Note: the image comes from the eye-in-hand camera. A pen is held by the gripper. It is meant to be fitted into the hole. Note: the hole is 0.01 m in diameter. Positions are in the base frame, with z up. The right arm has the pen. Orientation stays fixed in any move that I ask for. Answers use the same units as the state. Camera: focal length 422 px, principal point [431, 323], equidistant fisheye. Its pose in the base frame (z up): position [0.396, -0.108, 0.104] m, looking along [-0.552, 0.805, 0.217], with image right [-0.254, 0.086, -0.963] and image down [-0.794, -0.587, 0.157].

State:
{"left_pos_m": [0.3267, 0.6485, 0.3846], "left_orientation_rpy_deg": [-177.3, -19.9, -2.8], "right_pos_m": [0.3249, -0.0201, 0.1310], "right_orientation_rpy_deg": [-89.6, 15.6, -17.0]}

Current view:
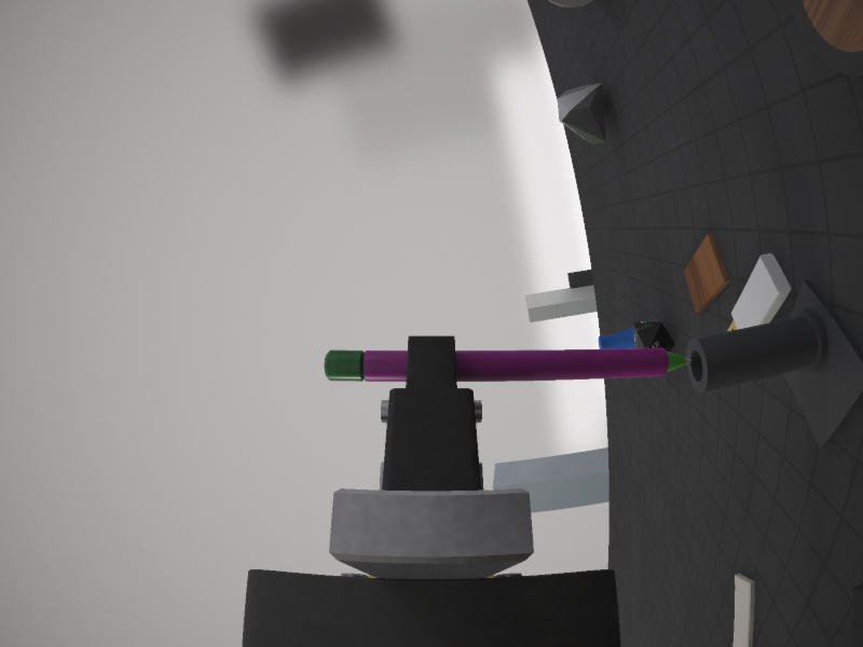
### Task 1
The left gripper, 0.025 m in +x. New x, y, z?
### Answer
[0.3517, 0.6485, 0.3846]
